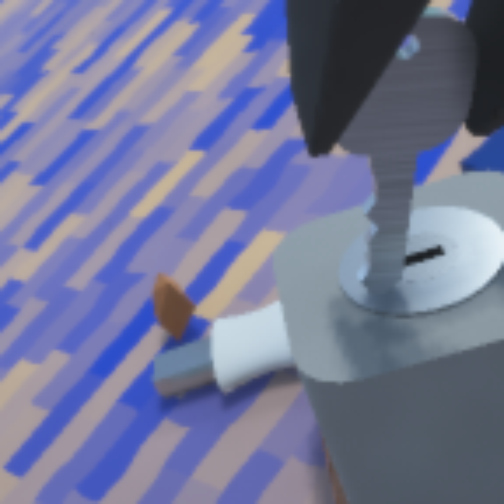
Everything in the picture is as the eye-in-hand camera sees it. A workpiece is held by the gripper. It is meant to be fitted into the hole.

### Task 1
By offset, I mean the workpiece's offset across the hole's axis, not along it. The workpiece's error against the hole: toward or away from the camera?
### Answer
Toward

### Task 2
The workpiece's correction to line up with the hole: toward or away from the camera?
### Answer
Away

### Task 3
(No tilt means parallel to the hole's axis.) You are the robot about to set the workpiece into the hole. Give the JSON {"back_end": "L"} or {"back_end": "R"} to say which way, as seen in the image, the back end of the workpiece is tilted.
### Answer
{"back_end": "R"}

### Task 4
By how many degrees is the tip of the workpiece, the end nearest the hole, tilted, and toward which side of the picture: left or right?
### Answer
18° to the left

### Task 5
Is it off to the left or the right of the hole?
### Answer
left
